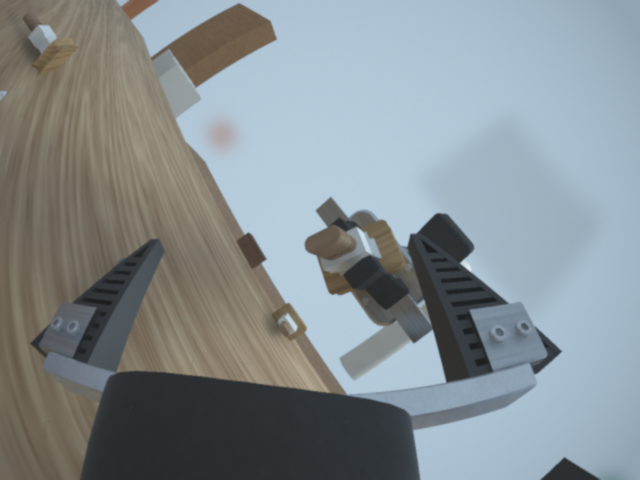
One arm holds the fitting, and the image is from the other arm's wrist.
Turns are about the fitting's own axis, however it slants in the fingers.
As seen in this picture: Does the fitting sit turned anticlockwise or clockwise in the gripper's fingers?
clockwise
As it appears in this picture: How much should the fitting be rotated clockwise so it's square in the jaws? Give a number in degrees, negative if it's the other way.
-16
